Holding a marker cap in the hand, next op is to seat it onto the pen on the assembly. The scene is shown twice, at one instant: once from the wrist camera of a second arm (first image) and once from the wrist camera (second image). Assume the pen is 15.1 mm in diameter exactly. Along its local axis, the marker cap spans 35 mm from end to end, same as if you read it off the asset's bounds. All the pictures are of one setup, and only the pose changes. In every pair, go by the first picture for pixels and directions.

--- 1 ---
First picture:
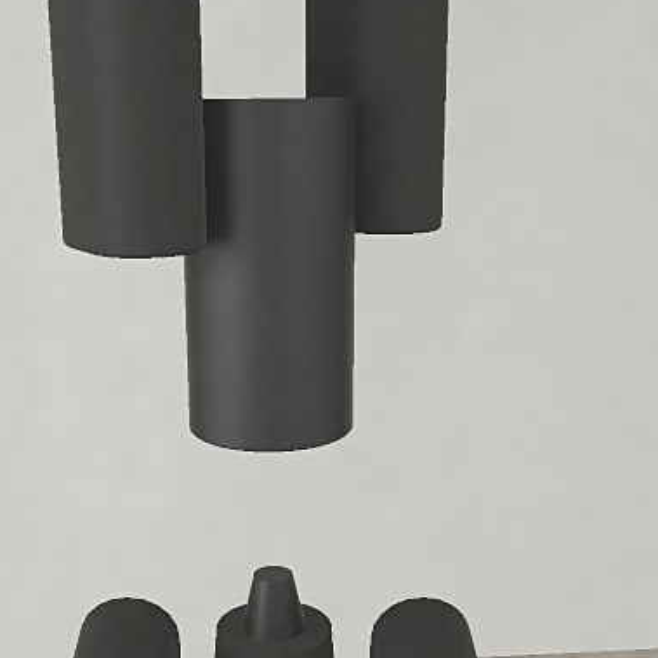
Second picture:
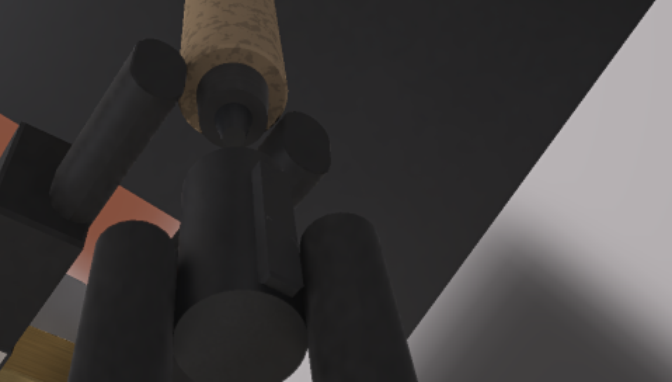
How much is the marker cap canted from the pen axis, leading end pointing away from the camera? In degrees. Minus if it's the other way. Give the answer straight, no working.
0

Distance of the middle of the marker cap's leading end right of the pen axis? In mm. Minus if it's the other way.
0

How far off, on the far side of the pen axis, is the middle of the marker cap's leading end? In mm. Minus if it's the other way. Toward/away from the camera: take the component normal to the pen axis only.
0

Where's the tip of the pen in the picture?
(273, 573)

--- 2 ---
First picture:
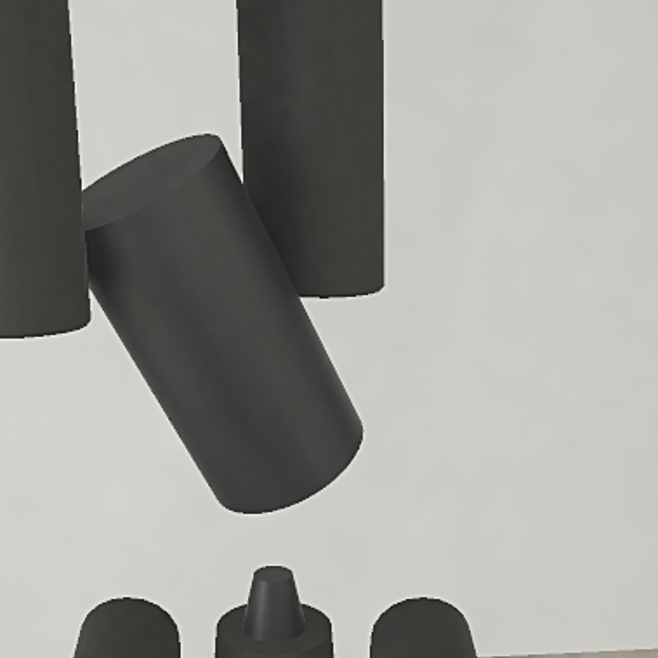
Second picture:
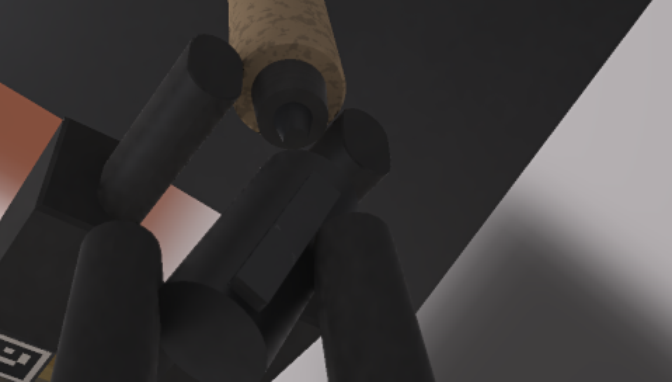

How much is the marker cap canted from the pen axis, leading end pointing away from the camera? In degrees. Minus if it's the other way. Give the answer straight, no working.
15

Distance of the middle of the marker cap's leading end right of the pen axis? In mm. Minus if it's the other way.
2

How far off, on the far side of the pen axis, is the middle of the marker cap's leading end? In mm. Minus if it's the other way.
-1

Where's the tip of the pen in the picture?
(273, 573)

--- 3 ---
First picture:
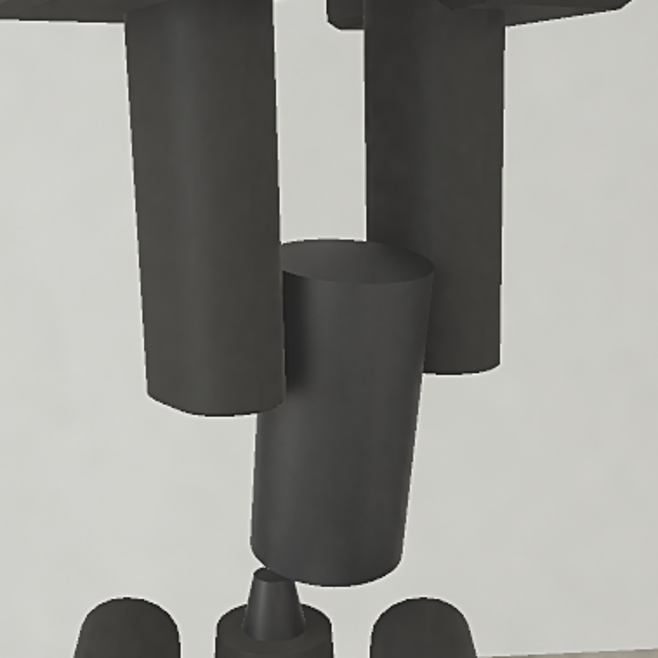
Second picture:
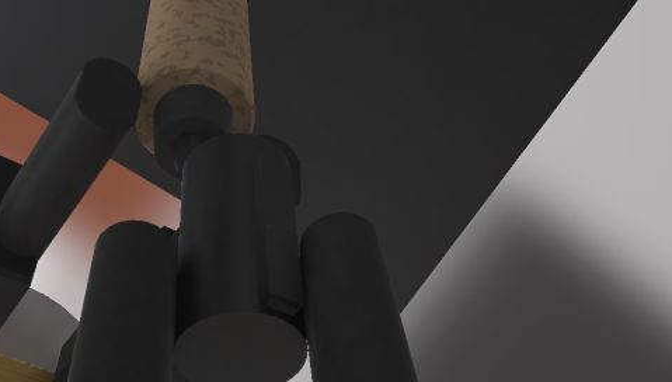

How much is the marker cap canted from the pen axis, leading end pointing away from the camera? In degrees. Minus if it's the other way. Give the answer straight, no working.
7

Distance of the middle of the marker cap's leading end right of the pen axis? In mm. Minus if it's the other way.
6

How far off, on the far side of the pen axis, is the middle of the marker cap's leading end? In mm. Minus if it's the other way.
5

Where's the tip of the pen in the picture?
(273, 573)

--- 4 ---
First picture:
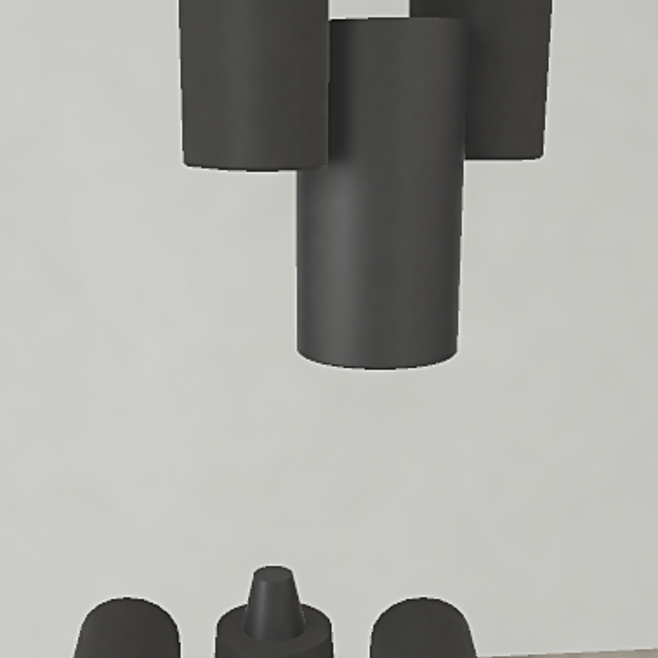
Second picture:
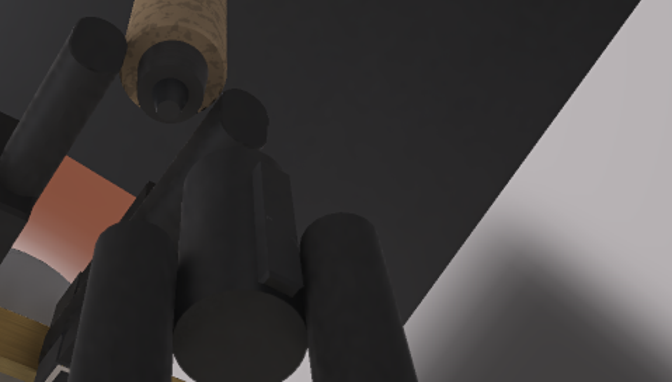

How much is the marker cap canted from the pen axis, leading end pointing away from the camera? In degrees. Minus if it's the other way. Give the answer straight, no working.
0

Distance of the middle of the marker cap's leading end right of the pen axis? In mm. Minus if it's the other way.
12

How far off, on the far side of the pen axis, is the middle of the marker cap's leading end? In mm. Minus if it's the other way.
5

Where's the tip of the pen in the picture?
(273, 573)

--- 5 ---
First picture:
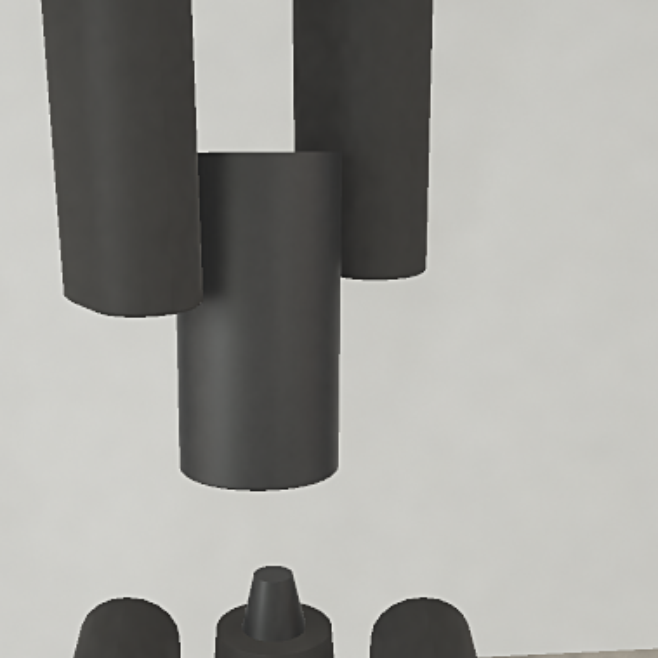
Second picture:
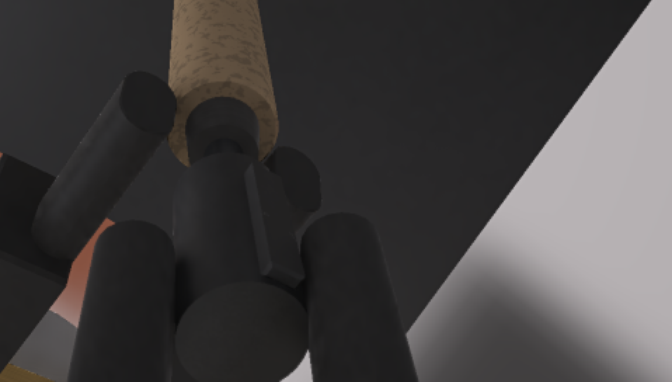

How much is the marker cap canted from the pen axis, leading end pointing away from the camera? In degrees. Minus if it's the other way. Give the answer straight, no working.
-3

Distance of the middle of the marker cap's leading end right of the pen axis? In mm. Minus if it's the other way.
-1

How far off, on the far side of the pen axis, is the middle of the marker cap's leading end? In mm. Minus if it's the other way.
2

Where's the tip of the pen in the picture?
(273, 573)

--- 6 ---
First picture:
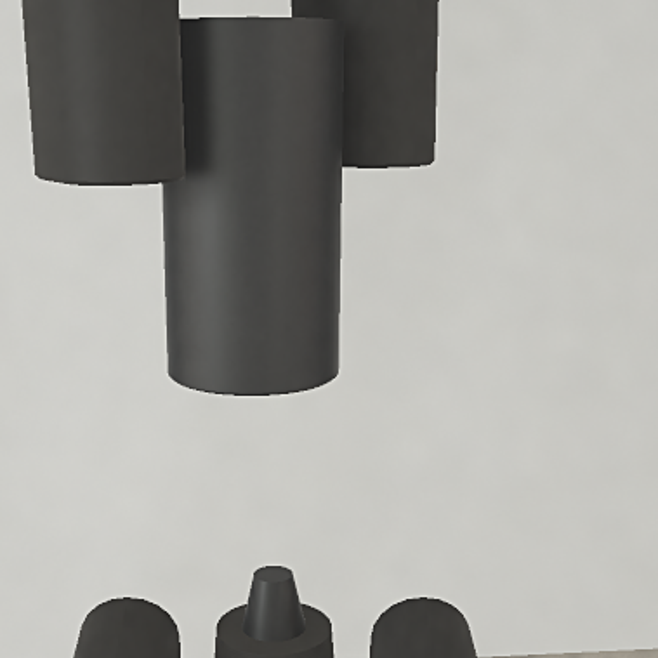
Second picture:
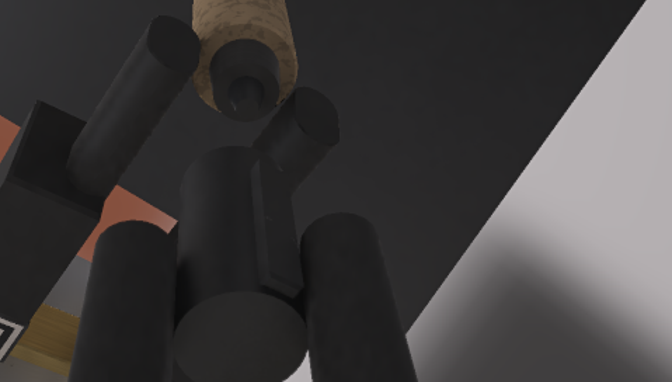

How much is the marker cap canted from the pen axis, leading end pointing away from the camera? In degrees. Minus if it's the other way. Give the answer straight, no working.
1

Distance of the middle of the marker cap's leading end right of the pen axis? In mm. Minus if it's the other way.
-2

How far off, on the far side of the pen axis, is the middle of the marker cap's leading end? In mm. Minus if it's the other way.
-3

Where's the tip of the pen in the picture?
(273, 573)
